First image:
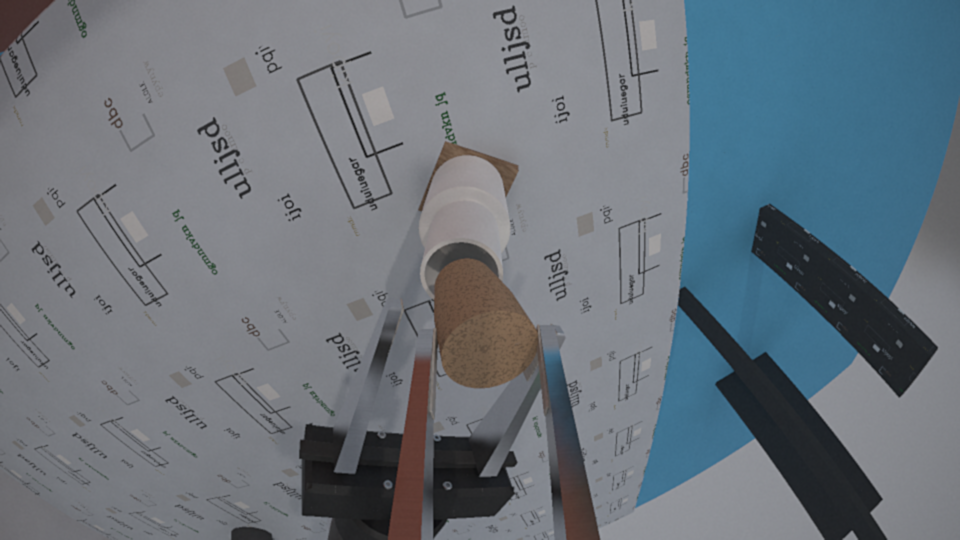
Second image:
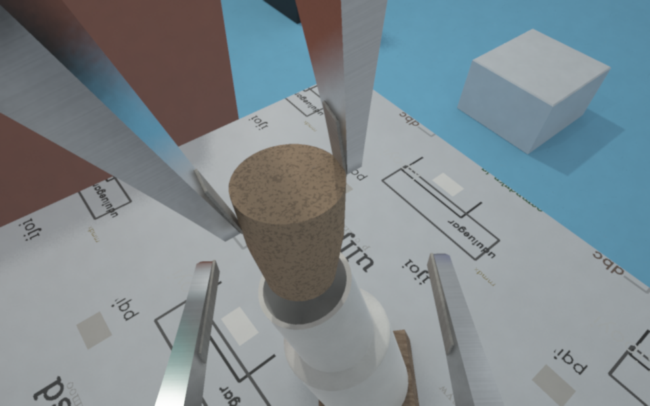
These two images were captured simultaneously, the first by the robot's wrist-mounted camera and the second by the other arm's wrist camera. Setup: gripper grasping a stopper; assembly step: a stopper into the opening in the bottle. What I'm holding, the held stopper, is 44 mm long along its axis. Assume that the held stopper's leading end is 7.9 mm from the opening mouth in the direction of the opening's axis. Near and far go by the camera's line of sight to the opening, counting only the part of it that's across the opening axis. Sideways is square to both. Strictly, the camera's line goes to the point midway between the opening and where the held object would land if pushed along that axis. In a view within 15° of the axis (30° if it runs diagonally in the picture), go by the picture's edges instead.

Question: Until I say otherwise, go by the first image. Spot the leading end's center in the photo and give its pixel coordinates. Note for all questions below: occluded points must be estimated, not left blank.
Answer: (464, 285)

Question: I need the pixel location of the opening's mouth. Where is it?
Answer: (461, 275)

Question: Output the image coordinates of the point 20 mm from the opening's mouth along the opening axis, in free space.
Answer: (460, 301)

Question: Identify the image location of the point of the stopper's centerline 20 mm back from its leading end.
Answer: (474, 312)

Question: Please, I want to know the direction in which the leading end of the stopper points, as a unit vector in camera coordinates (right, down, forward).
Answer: [-0.25, -0.49, 0.83]

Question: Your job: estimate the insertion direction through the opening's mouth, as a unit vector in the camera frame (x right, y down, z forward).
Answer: [-0.02, -0.51, 0.86]

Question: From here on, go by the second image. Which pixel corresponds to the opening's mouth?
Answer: (304, 282)

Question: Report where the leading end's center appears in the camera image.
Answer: (300, 270)

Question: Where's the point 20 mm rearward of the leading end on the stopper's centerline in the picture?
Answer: (295, 234)

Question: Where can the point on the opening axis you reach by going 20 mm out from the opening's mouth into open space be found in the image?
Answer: (286, 254)

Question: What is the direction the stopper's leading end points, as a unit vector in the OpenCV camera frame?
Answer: [0.05, 0.70, 0.71]

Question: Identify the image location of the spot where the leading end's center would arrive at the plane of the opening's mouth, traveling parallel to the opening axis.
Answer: (307, 281)

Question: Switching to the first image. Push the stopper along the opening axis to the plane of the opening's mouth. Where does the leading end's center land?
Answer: (464, 275)

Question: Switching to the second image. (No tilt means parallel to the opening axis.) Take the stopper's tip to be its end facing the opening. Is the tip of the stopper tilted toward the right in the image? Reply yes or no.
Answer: no
